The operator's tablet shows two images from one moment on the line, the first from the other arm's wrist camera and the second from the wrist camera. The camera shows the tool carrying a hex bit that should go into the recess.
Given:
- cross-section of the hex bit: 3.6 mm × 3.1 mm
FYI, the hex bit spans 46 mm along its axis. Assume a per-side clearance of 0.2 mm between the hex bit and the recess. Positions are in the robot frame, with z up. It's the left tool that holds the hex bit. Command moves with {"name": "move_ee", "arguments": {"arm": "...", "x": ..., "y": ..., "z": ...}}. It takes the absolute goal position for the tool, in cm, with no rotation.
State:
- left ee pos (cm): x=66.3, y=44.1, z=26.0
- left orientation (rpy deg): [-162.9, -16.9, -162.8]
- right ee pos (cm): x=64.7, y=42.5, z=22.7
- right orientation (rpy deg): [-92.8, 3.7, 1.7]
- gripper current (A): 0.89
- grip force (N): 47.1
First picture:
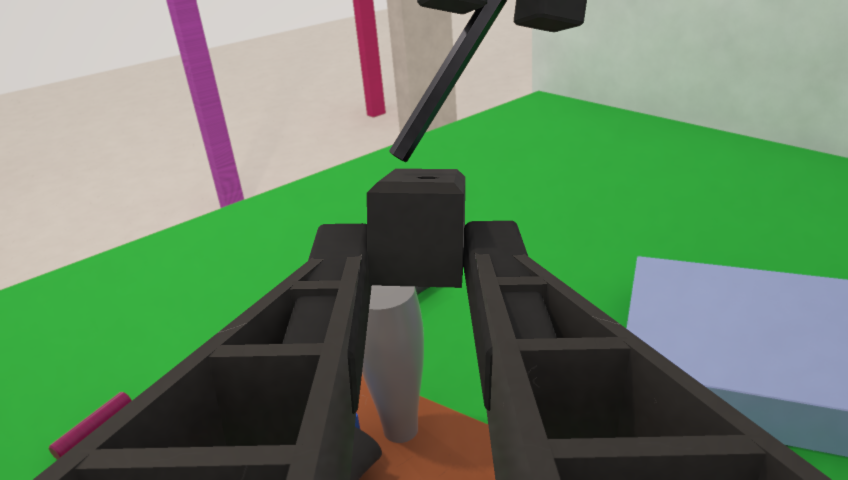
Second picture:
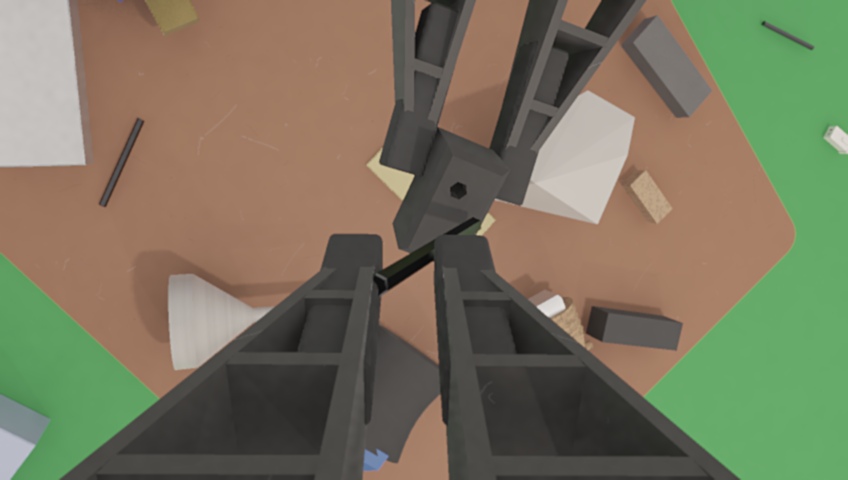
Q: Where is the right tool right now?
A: x=64.7, y=42.5, z=22.7
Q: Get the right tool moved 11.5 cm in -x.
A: {"name": "move_ee", "arguments": {"arm": "right", "x": 53.2, "y": 42.5, "z": 22.7}}
